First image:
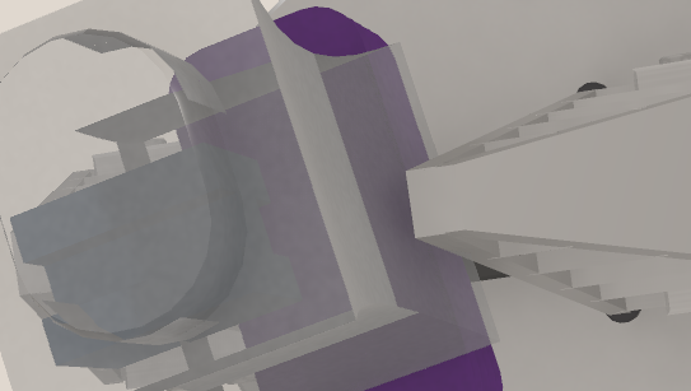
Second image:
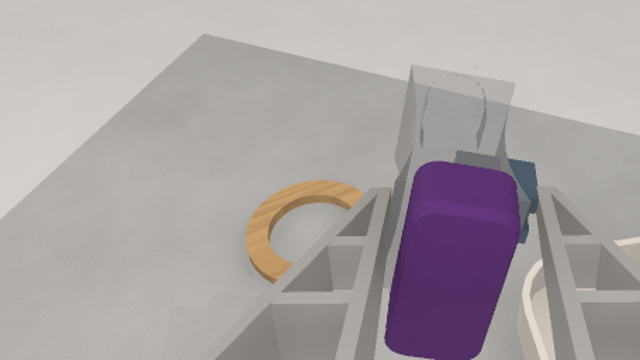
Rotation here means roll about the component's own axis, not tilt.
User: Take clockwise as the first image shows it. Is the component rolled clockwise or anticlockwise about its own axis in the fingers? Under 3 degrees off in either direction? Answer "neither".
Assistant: anticlockwise
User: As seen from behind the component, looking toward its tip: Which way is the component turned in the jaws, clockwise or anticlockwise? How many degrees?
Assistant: clockwise, 12 degrees
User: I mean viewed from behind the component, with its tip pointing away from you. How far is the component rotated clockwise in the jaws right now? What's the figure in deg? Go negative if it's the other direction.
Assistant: 12
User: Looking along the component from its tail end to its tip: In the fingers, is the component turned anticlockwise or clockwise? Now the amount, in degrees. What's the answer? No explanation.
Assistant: clockwise, 12 degrees
